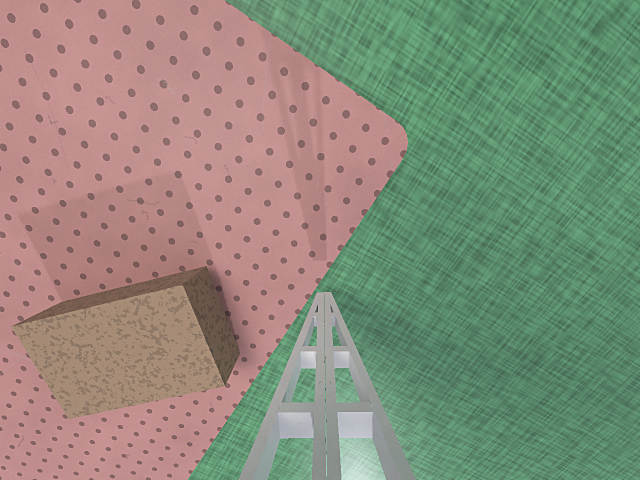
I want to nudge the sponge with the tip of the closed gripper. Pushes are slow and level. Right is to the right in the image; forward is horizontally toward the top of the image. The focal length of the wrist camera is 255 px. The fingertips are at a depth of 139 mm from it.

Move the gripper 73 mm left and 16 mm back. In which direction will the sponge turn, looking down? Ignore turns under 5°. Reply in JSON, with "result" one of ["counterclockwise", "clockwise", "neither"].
{"result": "neither"}

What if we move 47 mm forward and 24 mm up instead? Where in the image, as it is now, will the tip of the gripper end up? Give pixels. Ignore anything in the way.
[324, 217]

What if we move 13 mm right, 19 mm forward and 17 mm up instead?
[352, 274]

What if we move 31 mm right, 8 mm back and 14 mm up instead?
[385, 323]
